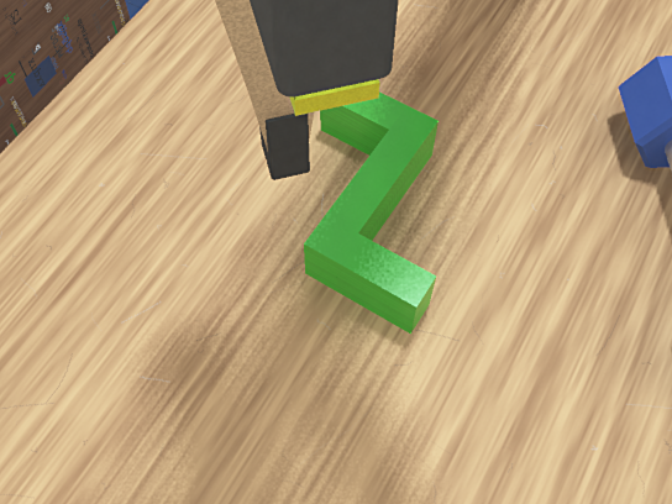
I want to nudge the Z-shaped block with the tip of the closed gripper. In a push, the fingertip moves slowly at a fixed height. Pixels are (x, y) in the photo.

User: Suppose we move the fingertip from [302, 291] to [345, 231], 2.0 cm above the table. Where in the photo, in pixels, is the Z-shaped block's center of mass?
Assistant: [372, 196]

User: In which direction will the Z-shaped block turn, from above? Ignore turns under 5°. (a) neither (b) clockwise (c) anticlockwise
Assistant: a
